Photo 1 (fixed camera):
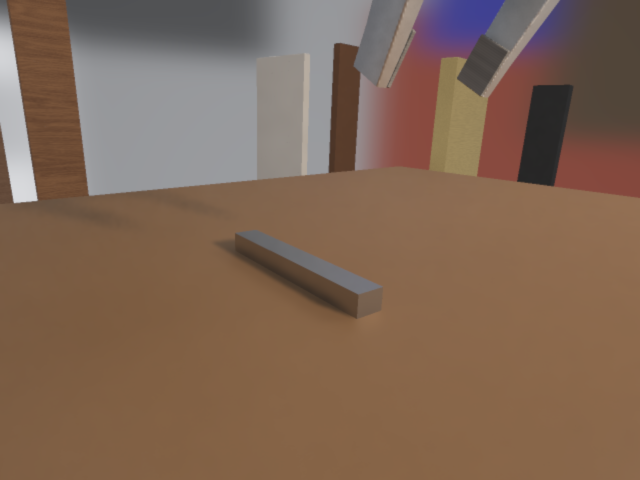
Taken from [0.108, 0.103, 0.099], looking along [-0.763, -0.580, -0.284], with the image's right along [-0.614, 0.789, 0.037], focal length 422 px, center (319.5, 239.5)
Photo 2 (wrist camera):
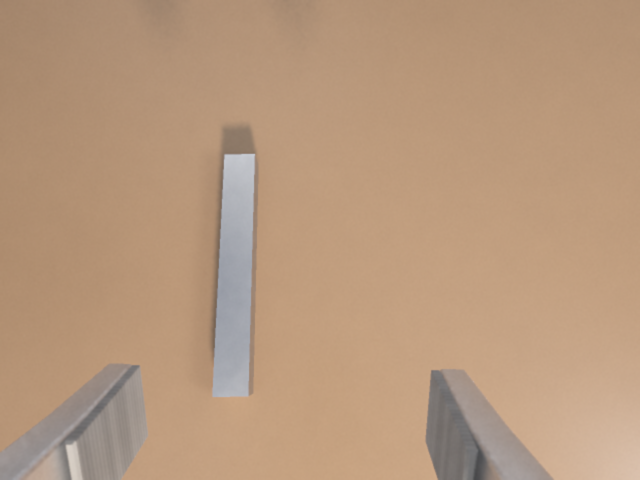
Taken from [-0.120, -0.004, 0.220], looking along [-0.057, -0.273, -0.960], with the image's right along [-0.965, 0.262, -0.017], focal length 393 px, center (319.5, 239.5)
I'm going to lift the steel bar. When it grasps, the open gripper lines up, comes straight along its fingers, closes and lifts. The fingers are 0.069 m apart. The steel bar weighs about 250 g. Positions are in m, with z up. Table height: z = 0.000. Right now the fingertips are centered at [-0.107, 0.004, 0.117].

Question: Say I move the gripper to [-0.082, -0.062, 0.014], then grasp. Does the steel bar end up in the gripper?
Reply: Yes.

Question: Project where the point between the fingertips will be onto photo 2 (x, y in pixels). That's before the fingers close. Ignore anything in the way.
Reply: [231, 265]

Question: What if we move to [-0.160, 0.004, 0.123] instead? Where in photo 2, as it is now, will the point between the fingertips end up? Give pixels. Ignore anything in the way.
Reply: [503, 342]

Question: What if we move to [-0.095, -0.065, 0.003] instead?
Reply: [257, 258]
